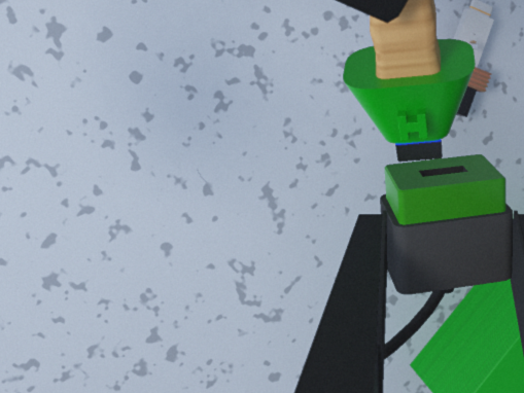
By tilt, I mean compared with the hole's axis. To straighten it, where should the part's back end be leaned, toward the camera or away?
It should be leaned away from the camera.
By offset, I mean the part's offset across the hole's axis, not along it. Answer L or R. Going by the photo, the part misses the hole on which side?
L
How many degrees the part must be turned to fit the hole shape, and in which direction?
14° counterclockwise
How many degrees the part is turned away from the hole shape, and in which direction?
14° clockwise
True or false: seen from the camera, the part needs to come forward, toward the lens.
False
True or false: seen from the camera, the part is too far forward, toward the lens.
True
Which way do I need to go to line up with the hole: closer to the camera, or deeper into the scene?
Deeper into the scene.
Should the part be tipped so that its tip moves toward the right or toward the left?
Its tip should move toward the left.
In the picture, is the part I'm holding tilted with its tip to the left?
No
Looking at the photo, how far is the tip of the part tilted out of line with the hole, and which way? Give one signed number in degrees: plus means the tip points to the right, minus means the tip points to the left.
4°
